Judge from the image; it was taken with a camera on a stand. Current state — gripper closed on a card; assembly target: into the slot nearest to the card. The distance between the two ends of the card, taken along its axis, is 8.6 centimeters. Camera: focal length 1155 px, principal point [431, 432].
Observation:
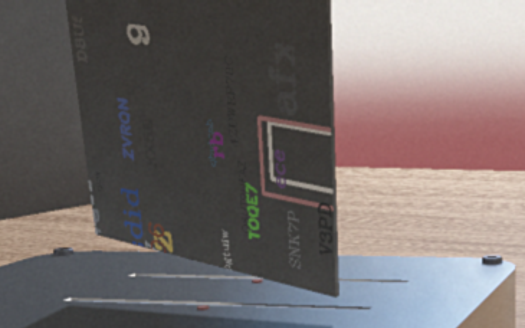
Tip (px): [209, 264]
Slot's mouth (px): [213, 303]
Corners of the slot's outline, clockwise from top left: [68, 300], [73, 298], [367, 307], [363, 309]
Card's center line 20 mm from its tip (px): [199, 144]
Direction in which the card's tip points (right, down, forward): [-0.01, 0.88, 0.47]
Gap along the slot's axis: 6.7 mm
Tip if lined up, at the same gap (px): [210, 264]
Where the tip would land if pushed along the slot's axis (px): [212, 303]

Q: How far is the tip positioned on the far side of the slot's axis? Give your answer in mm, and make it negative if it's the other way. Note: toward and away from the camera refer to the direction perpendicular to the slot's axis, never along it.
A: 0.2

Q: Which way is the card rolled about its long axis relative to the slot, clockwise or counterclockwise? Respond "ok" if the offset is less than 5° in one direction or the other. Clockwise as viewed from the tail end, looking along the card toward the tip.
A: Clockwise

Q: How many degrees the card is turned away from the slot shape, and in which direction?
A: 19° clockwise

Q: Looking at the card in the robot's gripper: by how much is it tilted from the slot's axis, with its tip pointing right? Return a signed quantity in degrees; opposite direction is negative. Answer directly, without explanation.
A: 0

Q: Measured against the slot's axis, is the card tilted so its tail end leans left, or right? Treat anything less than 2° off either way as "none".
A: none

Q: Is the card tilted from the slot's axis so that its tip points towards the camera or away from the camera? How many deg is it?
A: 10° away
